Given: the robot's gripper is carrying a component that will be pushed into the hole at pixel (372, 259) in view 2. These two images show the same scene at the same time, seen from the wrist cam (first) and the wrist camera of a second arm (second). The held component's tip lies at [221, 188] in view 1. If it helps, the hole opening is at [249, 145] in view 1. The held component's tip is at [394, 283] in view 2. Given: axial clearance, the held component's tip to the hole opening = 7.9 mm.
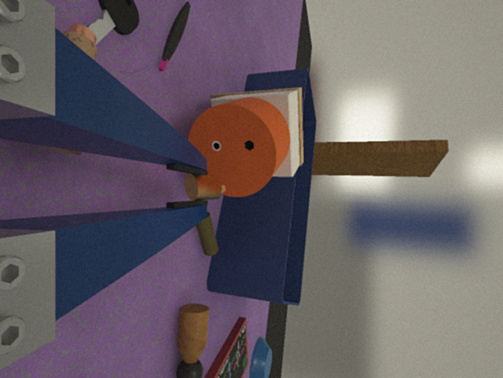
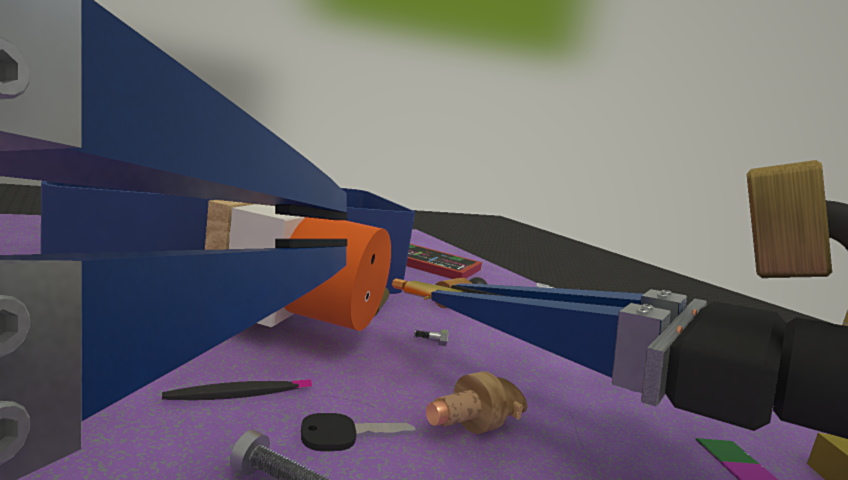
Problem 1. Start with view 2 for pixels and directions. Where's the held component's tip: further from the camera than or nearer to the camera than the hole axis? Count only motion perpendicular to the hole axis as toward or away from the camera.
further
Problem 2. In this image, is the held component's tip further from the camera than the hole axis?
yes
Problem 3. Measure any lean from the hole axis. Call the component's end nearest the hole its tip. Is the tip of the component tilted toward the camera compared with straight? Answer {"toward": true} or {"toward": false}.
{"toward": false}
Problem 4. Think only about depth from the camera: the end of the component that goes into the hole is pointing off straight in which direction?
Away from the camera
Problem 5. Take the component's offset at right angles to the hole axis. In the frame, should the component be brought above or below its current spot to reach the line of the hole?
Above
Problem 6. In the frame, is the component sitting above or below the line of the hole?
Below
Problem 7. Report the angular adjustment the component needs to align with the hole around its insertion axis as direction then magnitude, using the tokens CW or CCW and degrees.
CW 11
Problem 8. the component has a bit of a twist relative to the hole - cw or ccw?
ccw
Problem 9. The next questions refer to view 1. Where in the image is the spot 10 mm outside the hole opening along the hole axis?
[244, 149]
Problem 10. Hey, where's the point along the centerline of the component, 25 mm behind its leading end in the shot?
[208, 187]
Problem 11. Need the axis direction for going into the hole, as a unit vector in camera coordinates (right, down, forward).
[0.31, -0.39, 0.87]
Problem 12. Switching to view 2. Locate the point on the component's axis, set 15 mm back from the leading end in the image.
[412, 287]
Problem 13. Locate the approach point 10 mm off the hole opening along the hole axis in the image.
[388, 262]
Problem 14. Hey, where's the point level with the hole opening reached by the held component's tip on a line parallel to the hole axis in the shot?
[383, 280]
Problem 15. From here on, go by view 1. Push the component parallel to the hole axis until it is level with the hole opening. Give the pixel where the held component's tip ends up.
[226, 184]
